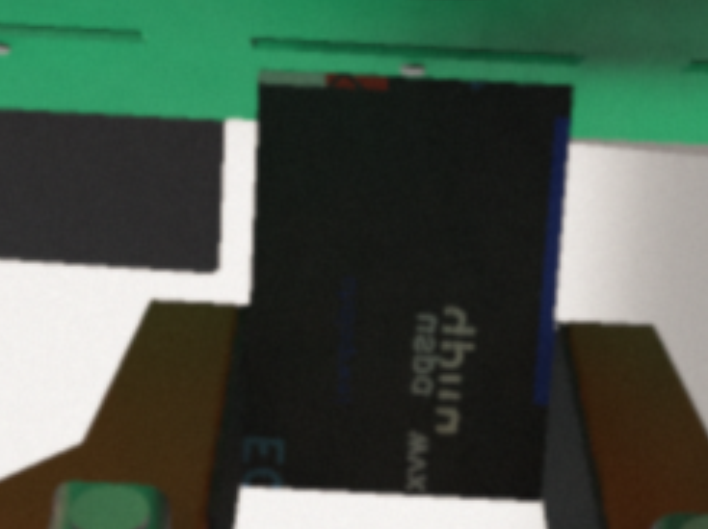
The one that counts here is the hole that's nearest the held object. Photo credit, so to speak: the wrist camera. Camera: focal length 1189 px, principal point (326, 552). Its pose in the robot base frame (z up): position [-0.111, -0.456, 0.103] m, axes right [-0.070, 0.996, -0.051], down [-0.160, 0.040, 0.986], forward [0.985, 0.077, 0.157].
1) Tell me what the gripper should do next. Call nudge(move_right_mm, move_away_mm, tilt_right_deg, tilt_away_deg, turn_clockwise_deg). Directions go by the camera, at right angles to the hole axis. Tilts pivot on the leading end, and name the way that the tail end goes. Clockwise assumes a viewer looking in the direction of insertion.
nudge(0.0, 0.0, 0, 0, 0)
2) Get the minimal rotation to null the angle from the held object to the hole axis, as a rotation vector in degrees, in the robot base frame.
[0, 0, 0]
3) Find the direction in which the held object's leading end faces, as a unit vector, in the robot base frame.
[0.00, 0.00, -1.00]
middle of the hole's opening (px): (416, 51)
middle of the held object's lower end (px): (415, 79)
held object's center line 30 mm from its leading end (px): (392, 469)
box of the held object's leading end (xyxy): [258, 67, 574, 90]
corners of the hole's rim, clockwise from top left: (256, 39), (579, 56), (572, 64), (258, 47)
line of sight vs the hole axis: 76°
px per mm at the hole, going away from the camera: 3.4
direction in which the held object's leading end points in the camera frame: [0.05, -0.99, -0.16]
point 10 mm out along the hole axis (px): (408, 187)
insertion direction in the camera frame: [0.05, -0.99, -0.16]
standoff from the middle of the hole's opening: 2 mm
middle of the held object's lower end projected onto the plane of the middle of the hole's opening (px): (417, 51)
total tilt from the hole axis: 0°
